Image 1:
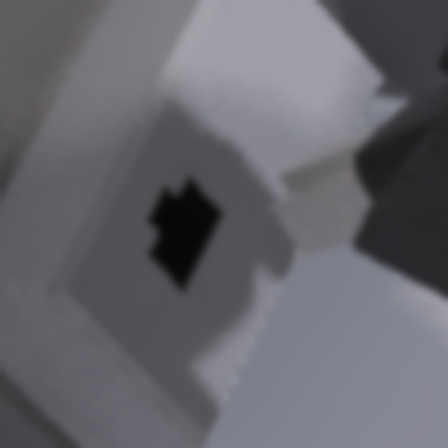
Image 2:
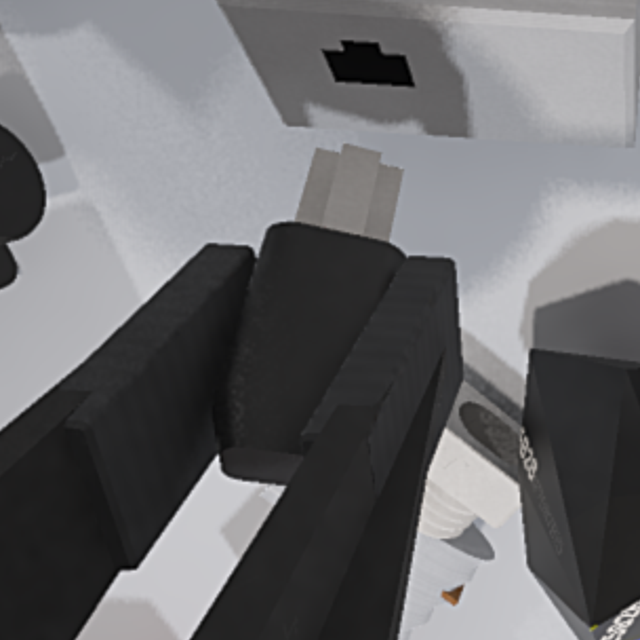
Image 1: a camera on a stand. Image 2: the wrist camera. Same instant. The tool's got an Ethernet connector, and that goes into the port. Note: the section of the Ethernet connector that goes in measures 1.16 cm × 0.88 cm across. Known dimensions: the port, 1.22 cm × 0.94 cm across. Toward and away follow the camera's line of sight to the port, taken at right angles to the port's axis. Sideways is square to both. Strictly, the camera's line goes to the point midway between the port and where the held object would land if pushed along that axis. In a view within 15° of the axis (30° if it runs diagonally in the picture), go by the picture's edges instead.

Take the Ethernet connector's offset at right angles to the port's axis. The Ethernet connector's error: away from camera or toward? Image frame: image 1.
Away from the camera.
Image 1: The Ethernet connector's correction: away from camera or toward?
Toward the camera.
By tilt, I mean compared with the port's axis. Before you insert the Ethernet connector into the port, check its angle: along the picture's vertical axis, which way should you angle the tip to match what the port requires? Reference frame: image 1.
Up
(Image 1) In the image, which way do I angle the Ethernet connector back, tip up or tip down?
Tip up
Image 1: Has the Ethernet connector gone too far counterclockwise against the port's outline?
No
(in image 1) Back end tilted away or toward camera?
toward
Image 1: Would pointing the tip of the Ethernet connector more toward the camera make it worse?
No
